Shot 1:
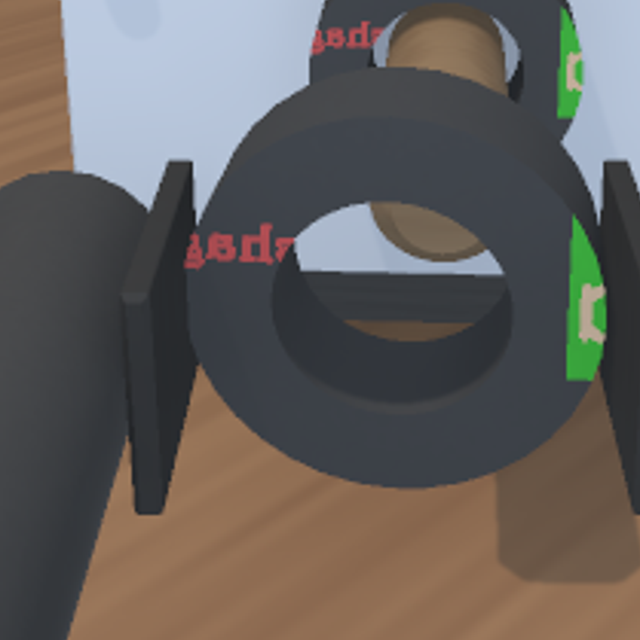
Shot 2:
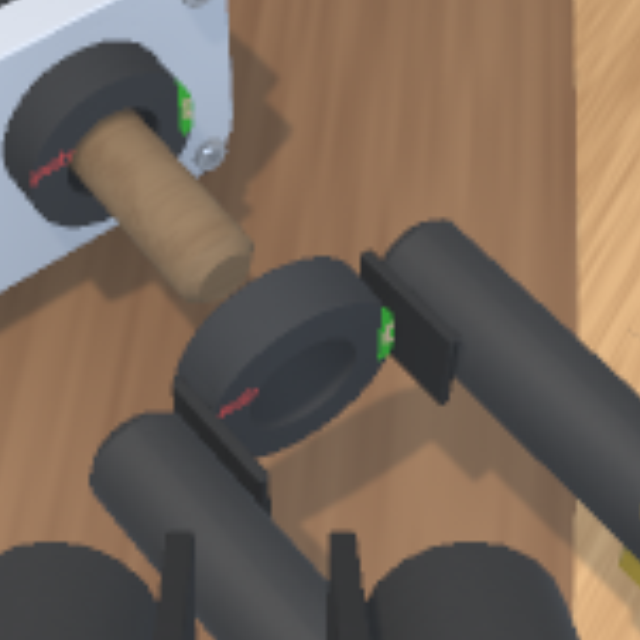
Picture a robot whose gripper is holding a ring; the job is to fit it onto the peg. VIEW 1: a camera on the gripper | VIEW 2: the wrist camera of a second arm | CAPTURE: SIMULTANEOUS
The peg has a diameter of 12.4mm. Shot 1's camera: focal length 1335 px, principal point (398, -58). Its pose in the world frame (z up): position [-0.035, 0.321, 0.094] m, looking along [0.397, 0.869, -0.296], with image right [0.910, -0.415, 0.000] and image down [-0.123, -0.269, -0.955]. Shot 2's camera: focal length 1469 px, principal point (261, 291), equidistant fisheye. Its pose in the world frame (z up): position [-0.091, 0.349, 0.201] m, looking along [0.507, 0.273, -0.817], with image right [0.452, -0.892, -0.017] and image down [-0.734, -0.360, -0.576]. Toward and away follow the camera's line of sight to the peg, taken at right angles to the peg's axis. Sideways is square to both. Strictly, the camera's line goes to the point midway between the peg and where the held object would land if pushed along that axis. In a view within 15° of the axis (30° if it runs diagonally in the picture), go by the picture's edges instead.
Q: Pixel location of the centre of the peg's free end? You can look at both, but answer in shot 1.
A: (442, 208)

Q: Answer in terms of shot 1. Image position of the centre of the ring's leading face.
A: (404, 245)

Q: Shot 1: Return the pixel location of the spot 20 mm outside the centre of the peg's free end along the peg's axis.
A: (439, 352)

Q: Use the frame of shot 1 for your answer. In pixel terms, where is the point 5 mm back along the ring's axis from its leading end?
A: (396, 282)

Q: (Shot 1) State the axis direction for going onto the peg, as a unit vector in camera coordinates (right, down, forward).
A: [0.04, -0.30, 0.95]

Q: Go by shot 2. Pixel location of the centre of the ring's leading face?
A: (266, 336)

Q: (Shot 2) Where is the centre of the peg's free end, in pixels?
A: (225, 278)

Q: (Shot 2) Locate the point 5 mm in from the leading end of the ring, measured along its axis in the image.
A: (288, 364)

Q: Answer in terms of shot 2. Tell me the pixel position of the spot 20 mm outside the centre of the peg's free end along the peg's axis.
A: (315, 380)

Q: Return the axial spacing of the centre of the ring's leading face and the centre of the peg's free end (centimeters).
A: 1.31 cm

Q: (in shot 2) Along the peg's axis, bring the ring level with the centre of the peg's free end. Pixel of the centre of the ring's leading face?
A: (207, 269)

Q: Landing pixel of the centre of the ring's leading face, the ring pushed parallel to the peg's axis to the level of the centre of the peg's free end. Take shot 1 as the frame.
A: (410, 162)

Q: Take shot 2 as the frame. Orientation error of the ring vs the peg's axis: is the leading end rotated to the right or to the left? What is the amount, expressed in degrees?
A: right, 3 degrees

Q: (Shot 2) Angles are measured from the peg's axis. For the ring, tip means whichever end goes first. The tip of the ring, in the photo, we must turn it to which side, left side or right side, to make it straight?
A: left

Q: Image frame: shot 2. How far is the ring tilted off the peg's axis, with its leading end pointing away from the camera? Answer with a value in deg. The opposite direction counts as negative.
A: 1

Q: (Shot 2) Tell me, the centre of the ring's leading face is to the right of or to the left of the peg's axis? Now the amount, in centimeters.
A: left, 0.09 cm

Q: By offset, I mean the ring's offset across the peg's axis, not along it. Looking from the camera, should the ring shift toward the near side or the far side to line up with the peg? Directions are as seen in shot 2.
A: Far side

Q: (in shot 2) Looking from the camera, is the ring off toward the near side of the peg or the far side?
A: Near side

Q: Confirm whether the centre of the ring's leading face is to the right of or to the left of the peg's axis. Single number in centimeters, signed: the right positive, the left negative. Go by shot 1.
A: -0.28

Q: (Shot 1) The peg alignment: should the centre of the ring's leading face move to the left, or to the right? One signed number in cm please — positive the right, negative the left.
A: 0.28
